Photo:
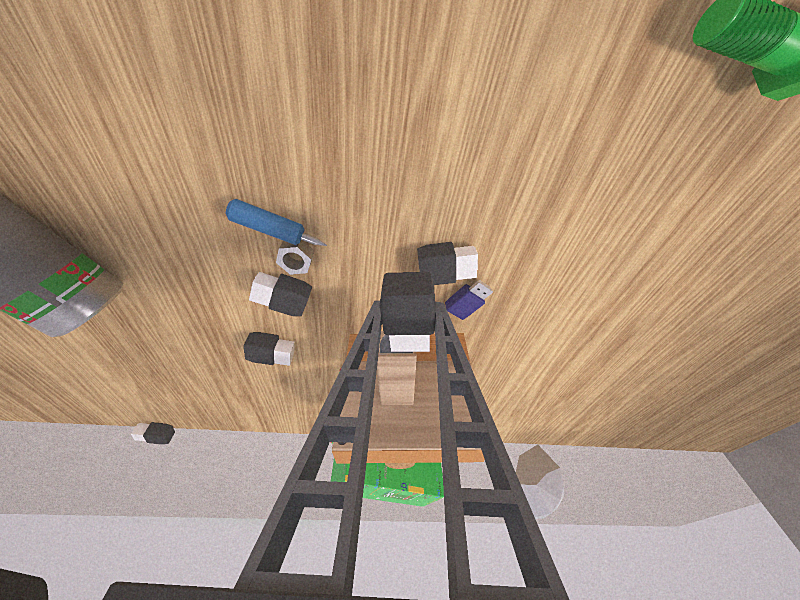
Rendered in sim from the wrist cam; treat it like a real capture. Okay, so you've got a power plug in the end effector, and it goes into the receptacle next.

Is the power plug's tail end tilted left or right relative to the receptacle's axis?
left
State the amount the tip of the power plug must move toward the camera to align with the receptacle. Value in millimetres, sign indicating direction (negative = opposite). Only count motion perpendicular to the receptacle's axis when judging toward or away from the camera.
-14.5
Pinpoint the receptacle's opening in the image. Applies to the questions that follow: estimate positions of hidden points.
[396, 343]
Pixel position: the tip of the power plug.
[410, 340]
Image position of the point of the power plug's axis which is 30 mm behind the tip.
[407, 292]
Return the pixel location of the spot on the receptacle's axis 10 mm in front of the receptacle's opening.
[396, 331]
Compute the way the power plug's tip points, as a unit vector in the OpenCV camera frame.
[0.06, 0.74, 0.67]
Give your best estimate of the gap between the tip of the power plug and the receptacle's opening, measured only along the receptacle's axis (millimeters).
20.2 mm
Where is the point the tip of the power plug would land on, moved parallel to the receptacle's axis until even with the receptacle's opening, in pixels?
[409, 365]
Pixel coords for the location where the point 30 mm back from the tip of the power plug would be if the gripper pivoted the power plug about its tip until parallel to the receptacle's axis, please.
[412, 292]
